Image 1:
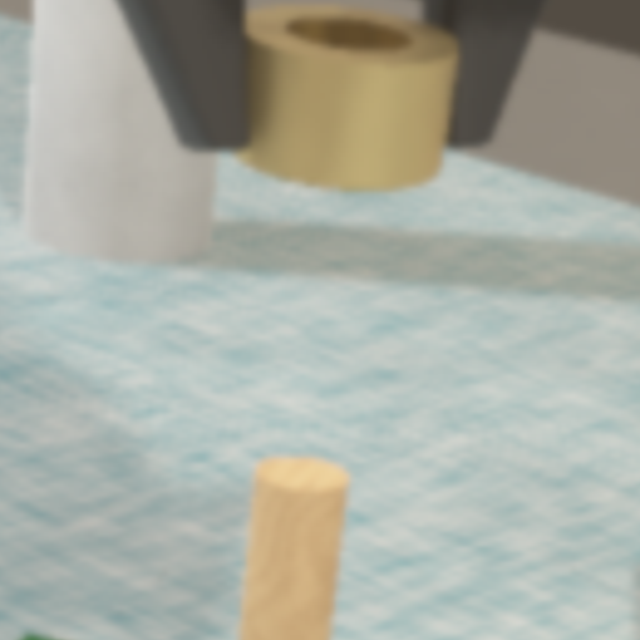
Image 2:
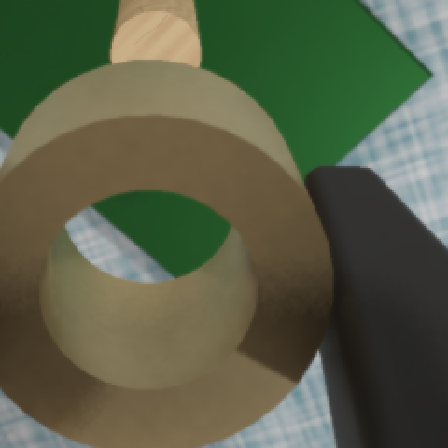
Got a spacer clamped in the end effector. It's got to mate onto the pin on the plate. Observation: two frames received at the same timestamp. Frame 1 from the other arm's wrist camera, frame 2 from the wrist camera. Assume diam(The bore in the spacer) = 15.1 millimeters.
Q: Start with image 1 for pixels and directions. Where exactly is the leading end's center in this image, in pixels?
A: [334, 158]

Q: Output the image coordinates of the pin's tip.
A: [302, 473]

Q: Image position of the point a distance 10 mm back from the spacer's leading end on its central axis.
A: [344, 74]

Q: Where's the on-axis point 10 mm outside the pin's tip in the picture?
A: [310, 396]

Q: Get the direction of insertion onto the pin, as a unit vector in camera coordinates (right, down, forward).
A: [-0.09, 0.90, 0.43]

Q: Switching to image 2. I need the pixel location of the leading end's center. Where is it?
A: [148, 202]

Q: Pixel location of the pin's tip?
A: [156, 54]

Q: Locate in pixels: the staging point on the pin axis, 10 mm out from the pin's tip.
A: [155, 79]

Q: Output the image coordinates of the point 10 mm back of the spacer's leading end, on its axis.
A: [148, 258]

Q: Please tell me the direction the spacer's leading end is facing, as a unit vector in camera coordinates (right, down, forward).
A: [-0.02, -0.20, 0.98]

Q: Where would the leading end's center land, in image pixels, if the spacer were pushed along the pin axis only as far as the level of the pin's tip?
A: [153, 62]

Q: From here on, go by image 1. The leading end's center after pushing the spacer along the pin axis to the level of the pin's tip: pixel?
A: [301, 470]

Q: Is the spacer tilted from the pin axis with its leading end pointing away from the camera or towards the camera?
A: Away

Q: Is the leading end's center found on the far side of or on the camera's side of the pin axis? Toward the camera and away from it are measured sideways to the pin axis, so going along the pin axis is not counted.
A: Far side

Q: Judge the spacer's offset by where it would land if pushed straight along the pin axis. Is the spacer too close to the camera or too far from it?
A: Too far

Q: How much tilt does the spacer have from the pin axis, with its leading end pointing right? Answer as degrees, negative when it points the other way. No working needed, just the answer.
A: -1
